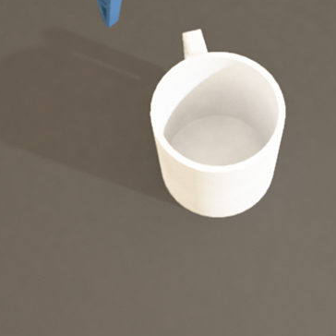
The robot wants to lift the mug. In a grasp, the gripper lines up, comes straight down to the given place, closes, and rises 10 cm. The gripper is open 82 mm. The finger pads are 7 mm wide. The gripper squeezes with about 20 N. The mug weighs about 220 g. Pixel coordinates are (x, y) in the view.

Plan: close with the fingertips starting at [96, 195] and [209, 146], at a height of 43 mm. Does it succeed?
Yes
